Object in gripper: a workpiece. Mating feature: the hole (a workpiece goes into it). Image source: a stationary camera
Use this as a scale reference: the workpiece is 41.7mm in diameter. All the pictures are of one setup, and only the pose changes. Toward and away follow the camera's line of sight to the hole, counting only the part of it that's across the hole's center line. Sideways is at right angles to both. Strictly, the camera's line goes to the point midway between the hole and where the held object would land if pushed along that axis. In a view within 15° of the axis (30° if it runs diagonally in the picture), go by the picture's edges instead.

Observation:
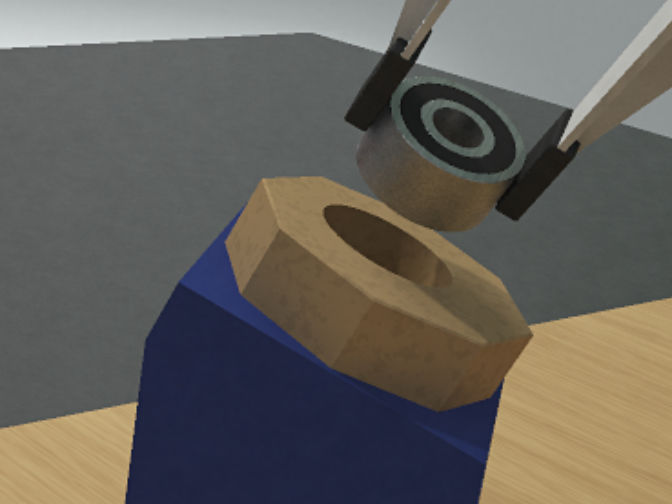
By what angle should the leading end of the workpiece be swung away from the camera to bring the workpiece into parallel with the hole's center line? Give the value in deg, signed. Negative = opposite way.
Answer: -20.8

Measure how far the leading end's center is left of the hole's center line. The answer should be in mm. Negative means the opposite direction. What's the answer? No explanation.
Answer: 1.8
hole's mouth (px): (387, 244)
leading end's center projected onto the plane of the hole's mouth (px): (383, 239)
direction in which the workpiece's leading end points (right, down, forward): [-0.28, 0.63, 0.72]

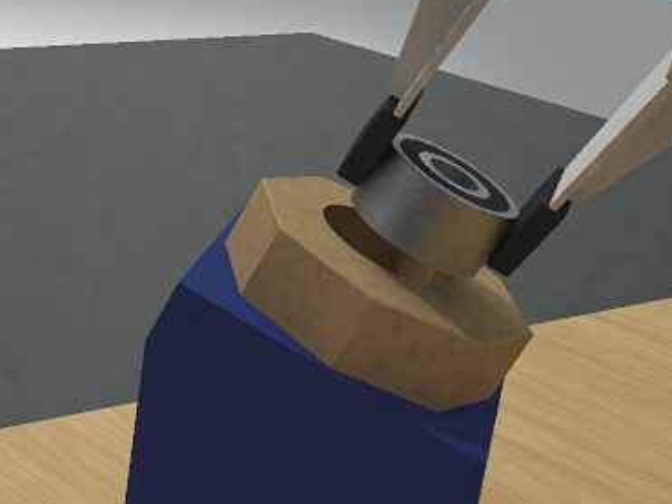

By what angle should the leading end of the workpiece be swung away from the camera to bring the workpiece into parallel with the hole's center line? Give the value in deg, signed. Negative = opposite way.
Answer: -0.1

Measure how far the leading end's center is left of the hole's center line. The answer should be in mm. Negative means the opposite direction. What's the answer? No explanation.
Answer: -4.5
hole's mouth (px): (387, 244)
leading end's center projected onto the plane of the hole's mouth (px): (398, 257)
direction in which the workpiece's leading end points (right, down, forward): [-0.44, 0.78, 0.44]

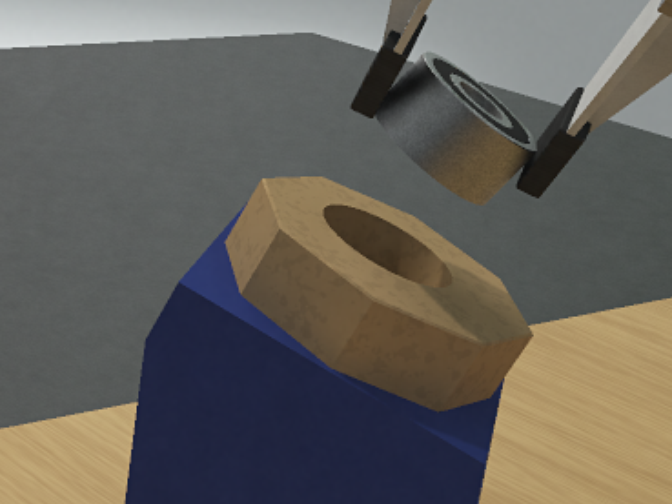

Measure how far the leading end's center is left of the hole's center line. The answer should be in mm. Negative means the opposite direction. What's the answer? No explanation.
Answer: 3.4
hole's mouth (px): (387, 244)
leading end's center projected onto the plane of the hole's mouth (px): (377, 239)
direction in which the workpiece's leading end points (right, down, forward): [-0.57, 0.70, 0.43]

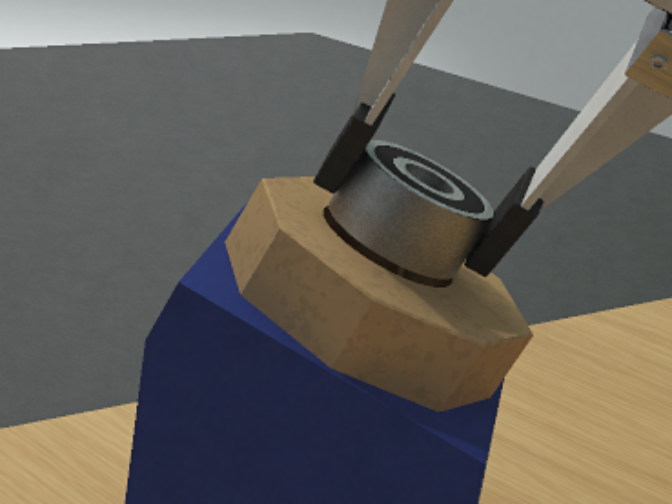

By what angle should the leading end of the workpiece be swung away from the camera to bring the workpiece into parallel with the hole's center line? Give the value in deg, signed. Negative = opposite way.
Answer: 0.0

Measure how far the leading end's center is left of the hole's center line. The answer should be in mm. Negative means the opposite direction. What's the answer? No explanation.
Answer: 0.0
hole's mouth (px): (387, 244)
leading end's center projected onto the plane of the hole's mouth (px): (387, 244)
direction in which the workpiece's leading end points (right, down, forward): [-0.41, 0.81, 0.43]

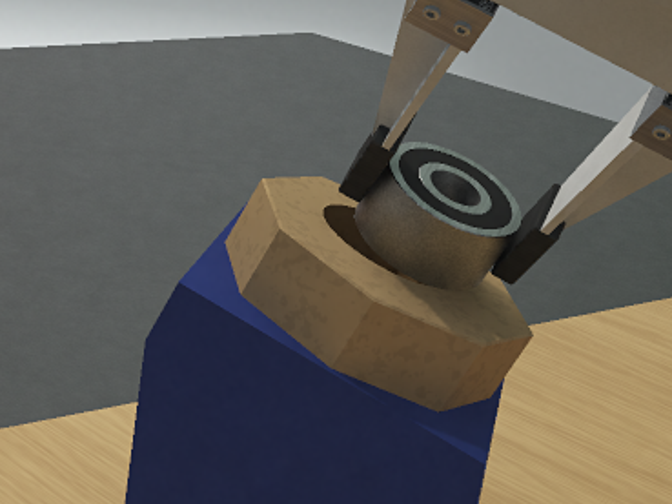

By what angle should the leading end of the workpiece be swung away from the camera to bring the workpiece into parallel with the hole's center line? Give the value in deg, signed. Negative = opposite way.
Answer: -12.4

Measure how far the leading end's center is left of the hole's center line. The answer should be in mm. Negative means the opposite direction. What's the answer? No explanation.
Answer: -7.2
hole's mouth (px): (387, 244)
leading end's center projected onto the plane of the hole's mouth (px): (410, 255)
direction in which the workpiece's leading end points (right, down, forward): [-0.33, 0.72, 0.61]

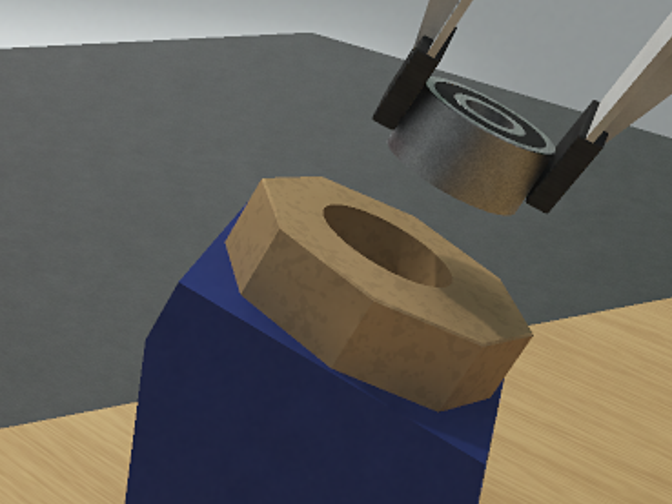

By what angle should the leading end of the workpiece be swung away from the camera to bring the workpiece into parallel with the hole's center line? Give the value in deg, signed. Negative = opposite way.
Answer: 0.0

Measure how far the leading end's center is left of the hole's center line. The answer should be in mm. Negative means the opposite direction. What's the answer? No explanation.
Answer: -4.7
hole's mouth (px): (387, 244)
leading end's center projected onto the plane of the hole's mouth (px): (405, 247)
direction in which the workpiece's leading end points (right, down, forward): [-0.41, 0.81, 0.43]

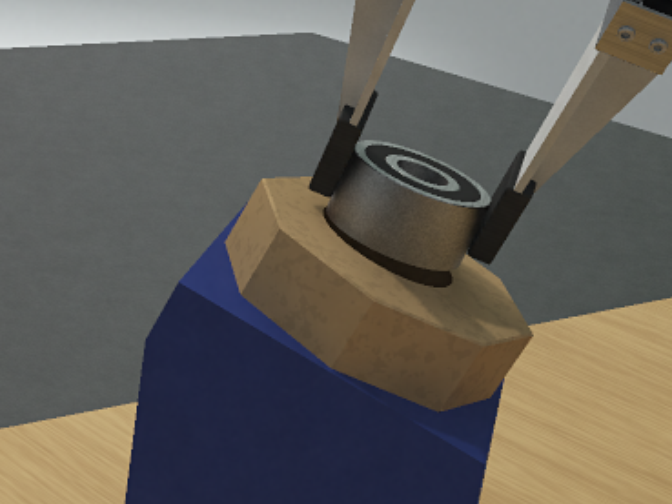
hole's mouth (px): (387, 244)
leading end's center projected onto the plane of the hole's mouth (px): (388, 241)
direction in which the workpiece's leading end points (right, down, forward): [-0.31, 0.86, 0.41]

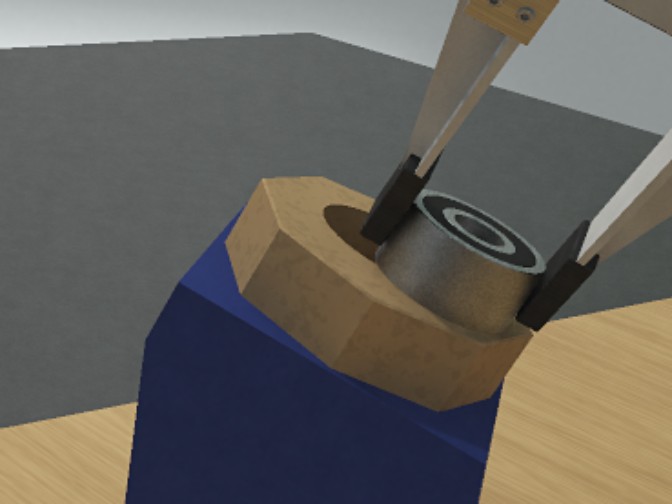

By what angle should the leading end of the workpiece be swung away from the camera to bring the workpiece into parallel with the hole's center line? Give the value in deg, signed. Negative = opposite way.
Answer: 0.0

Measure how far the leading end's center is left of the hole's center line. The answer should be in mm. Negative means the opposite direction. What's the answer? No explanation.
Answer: -19.3
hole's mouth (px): (387, 244)
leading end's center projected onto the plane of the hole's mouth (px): (440, 290)
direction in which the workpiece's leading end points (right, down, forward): [-0.41, 0.81, 0.43]
